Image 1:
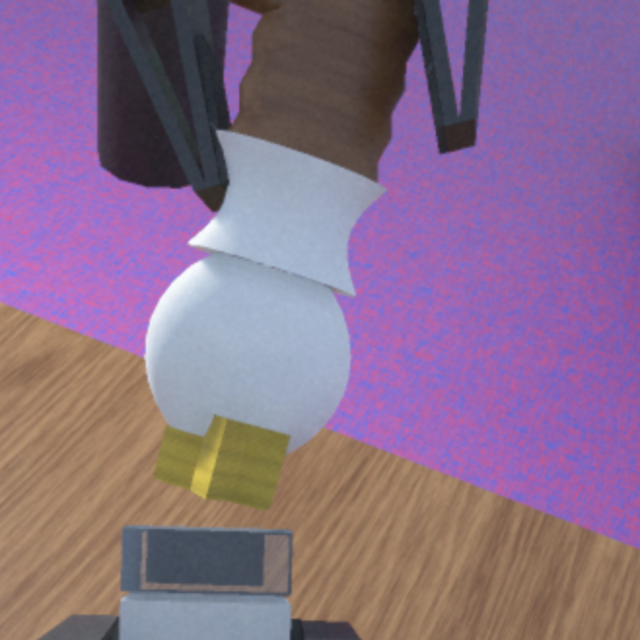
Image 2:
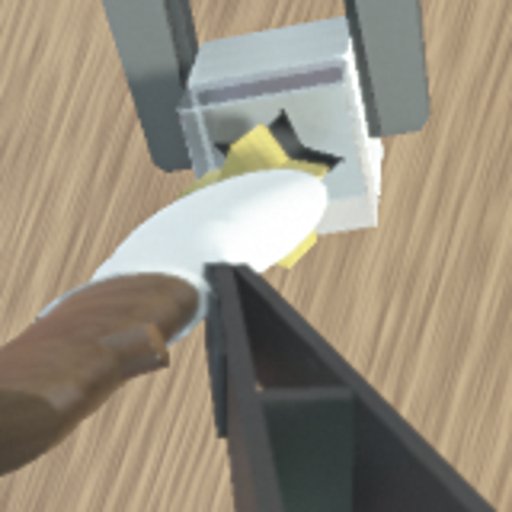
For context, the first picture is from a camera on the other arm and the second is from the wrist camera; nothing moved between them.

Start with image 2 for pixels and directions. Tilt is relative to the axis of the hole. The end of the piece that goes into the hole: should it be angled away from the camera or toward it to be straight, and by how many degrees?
Toward the camera, 4°

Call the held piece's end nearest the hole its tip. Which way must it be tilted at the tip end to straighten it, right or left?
left

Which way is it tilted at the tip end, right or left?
right

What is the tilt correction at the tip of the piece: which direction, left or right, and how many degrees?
Left, 17°

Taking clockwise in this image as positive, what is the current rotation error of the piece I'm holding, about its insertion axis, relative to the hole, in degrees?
-16°

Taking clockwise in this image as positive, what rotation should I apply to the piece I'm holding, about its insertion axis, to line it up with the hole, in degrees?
+16°

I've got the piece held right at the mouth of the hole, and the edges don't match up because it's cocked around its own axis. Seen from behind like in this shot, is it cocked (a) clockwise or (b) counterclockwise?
b
